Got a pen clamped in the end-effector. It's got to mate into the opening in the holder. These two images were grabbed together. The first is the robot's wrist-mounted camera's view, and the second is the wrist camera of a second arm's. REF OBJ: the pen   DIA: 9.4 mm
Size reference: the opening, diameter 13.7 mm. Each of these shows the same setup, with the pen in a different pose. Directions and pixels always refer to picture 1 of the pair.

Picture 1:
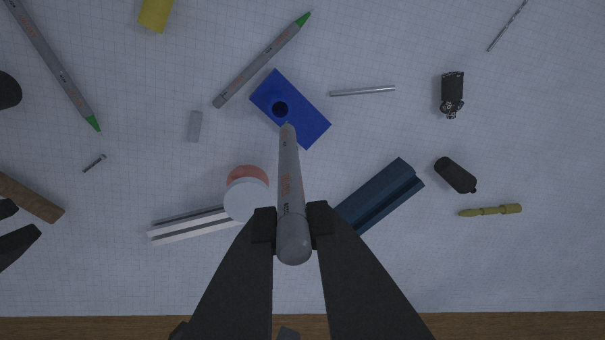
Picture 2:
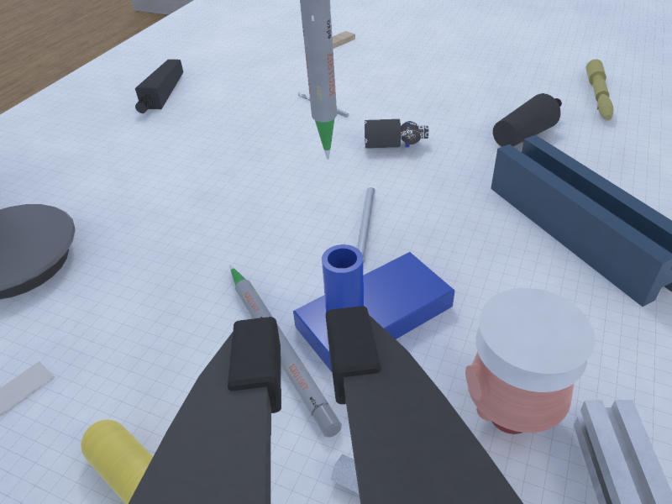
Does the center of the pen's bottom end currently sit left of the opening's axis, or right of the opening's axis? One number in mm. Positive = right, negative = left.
-0.7

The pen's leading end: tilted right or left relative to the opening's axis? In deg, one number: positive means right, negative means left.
+6

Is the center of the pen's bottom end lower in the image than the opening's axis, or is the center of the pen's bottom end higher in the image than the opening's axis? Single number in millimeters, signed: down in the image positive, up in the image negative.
-3.5
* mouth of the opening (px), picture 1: [280, 109]
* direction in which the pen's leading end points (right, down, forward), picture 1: [-0.08, -0.43, 0.90]
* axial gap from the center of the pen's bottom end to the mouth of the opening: 53.8 mm

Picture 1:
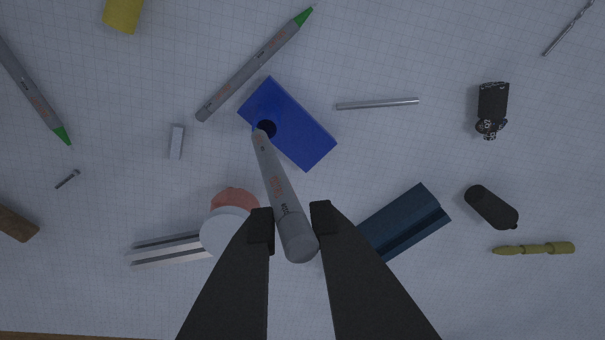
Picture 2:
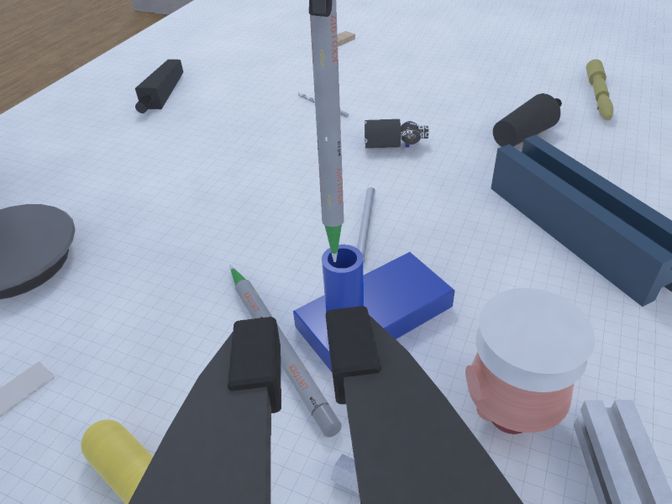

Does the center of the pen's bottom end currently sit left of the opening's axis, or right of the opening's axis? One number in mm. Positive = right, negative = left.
-6.8

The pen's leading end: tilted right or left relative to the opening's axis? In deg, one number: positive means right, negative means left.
-9

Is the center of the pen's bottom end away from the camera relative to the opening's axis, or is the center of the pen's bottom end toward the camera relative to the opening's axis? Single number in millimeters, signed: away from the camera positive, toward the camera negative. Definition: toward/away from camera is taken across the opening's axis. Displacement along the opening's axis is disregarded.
-0.2
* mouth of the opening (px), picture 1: [266, 129]
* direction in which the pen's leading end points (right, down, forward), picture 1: [-0.26, -0.39, 0.88]
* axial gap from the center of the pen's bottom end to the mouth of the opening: 3.6 mm
